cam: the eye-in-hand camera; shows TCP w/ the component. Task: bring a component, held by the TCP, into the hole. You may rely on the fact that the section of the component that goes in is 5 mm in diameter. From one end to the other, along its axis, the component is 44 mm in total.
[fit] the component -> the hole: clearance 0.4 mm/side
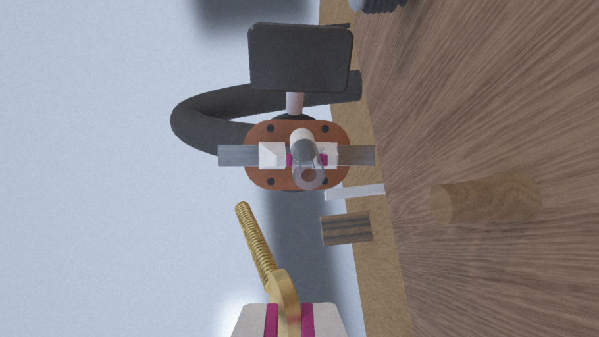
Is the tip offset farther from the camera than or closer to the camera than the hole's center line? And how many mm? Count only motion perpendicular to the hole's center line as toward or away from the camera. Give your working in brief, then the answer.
Tip at (241, 207), hole at (309, 175)
Gap along the axis ≈ 13.2 mm
Pushed straight in, it lands at (246, 187)
Its miss has a component of 13.2 px farther from the camera
Scale that way ≈ 2.36 px/mm
Offset = 13.2 / 2.36 = 5.6 mm
So: 5.6 mm farther
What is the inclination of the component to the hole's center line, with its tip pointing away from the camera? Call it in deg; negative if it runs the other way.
-1
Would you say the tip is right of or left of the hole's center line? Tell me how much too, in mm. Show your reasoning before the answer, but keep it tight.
Tip at (241, 207), hole at (309, 175)
Gap along the axis ≈ 13.2 mm
Pushed straight in, it lands at (246, 187)
Its miss has a component of 62.2 px left
Scale that way ≈ 2.7 px/mm
Offset = 62.2 / 2.7 = 23.0 mm
So: 23.0 mm left
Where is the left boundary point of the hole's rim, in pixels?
(301, 175)
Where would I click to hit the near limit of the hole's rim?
(309, 168)
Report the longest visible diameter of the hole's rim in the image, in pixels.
15
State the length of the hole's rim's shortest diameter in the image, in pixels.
13
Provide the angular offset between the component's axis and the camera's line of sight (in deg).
37
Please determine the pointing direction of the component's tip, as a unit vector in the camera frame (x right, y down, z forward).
[-0.42, -0.45, 0.79]
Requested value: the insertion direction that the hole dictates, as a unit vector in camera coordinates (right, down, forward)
[-0.08, -0.45, 0.89]
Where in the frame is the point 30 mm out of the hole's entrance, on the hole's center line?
(319, 226)
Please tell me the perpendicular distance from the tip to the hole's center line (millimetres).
23.7
